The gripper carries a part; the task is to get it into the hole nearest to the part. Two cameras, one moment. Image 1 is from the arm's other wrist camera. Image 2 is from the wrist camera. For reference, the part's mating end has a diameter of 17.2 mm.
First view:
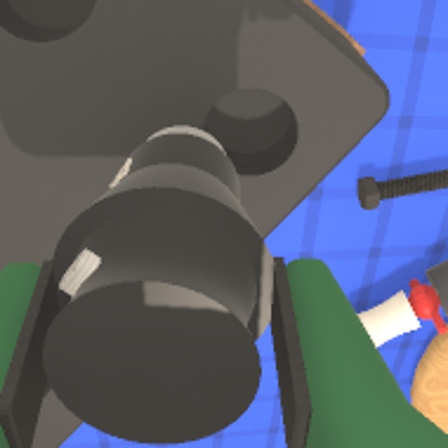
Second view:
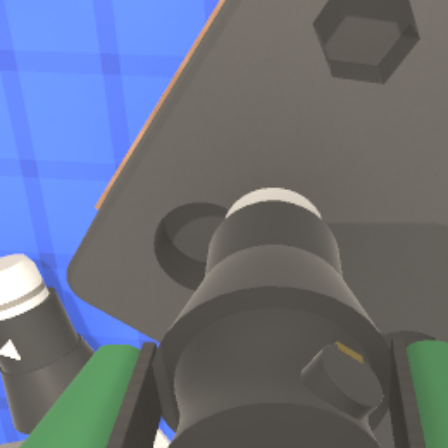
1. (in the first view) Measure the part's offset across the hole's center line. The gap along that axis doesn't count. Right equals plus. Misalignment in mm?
-13 mm
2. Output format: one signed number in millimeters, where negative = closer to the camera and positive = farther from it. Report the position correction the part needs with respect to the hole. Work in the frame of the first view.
-5
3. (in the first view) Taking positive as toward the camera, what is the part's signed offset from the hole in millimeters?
-5 mm
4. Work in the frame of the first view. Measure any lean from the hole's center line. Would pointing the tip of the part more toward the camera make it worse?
No
